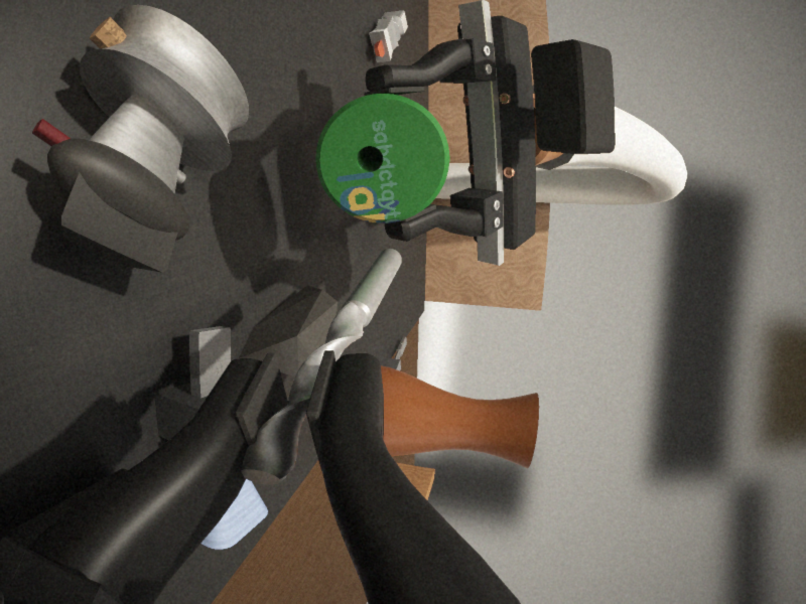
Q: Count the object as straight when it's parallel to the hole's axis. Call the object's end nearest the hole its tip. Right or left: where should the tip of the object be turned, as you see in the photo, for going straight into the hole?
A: left

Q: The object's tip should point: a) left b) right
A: a

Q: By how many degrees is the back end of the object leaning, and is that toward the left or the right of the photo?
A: 12°, toward the left.

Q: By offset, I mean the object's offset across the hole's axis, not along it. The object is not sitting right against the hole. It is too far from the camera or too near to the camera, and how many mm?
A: Too far from the camera, by 29.7 mm.

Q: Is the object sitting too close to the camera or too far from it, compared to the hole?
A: Too far

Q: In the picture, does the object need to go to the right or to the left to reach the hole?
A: It needs to go to the left.

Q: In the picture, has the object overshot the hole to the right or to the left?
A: It has overshot to the right.

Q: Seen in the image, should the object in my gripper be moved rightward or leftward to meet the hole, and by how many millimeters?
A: Leftward, 11.8 mm
